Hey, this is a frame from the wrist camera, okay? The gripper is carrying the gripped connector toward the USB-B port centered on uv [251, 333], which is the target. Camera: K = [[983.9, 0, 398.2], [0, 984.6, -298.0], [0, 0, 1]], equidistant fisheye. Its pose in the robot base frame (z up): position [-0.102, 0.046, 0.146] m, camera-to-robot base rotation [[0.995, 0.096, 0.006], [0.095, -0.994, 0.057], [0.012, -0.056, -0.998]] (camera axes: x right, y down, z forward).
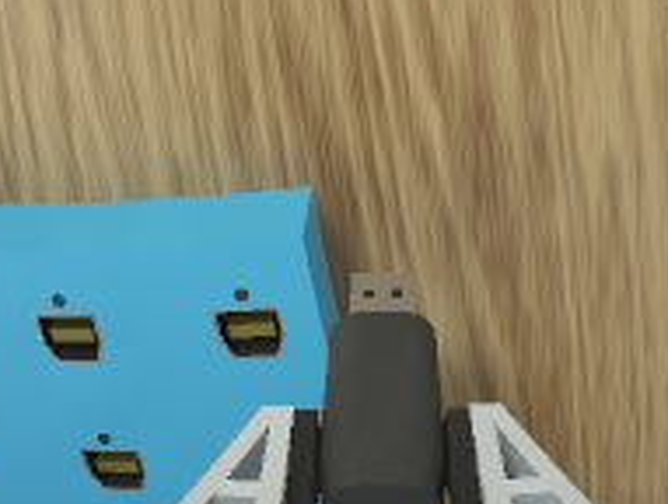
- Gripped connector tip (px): (383, 294)
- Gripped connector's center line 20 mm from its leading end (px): (382, 379)
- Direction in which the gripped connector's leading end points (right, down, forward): [-0.01, 0.06, 1.00]
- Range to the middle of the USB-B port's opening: 14.3 cm
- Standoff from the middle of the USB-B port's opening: 1.5 mm
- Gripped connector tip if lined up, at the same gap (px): (249, 339)
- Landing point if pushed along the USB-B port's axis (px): (383, 288)
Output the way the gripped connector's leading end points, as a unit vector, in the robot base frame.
[0.00, 0.00, -1.00]
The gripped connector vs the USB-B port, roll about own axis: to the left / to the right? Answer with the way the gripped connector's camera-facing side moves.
Right
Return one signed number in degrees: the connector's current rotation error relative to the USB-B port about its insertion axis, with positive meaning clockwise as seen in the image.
8
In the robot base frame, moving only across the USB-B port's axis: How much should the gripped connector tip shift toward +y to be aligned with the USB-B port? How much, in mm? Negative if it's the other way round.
-9.8
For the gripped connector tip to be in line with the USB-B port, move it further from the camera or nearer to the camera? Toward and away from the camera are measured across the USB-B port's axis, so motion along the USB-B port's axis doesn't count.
Further
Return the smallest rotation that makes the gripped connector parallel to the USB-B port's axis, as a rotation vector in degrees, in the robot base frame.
[0, 0, 0]
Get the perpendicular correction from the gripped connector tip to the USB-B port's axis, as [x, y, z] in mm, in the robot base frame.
[-17.1, -9.8, 0.0]
